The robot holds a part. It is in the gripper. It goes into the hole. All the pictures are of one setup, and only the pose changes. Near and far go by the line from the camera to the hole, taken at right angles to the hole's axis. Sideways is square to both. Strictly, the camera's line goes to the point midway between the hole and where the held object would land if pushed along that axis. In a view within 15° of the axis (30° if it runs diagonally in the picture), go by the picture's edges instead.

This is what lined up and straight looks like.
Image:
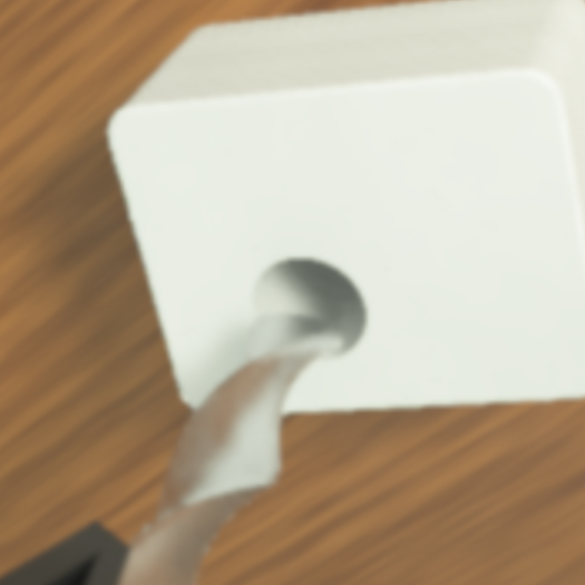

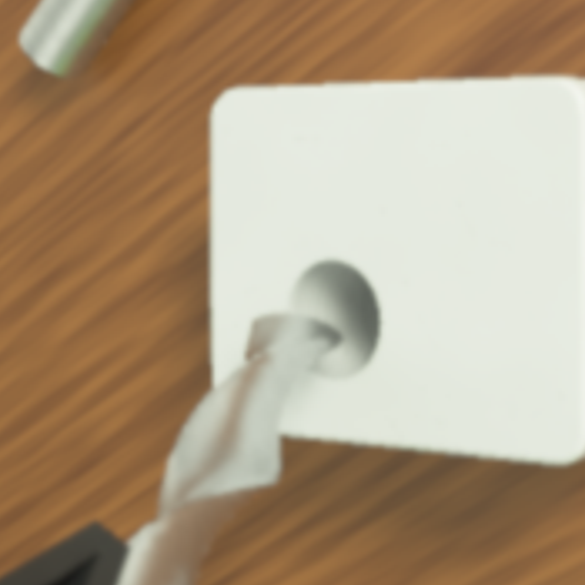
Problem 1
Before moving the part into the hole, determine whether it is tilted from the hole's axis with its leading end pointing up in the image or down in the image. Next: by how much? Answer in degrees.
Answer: up, 28°
